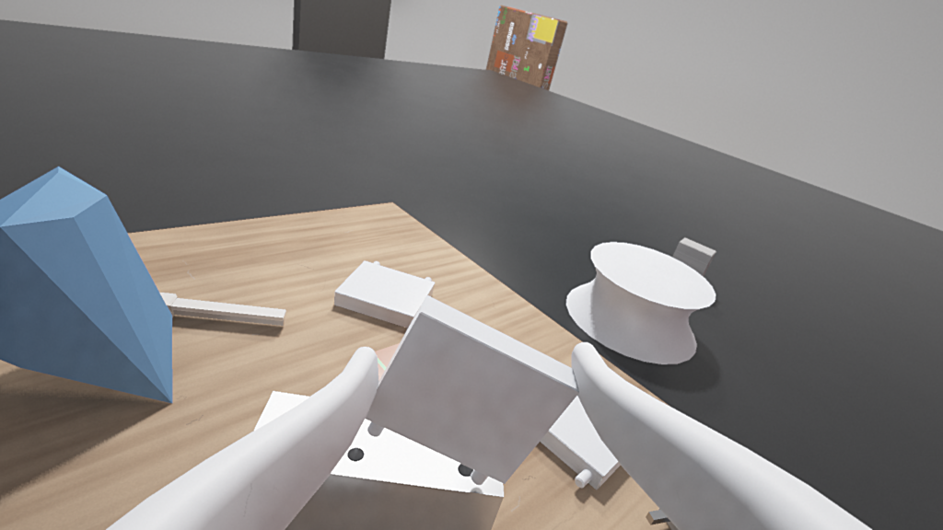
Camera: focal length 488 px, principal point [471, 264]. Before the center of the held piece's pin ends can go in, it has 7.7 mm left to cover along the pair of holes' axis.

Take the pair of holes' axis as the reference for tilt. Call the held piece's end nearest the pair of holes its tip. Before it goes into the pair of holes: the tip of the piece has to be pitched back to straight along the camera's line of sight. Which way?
Away from the lens
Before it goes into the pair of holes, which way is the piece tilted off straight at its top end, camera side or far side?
Far side
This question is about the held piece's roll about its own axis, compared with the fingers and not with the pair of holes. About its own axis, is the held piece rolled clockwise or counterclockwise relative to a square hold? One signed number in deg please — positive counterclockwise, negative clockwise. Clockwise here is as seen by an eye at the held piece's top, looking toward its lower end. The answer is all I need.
-7
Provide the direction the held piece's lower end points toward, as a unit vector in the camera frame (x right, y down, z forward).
[-0.46, 0.78, 0.42]
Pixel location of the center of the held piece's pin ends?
[425, 456]
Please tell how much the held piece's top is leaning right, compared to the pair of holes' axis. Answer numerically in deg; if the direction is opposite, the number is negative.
15
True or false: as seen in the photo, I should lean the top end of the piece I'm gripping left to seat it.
True
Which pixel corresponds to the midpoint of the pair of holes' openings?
[411, 462]
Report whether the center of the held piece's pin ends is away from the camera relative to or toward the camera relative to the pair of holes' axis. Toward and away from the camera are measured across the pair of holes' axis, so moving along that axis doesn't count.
toward
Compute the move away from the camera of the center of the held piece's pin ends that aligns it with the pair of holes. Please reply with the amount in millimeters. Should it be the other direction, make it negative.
3
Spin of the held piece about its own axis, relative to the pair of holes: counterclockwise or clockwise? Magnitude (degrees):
7° clockwise
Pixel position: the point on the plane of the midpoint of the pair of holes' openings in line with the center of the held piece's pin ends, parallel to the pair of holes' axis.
[421, 471]
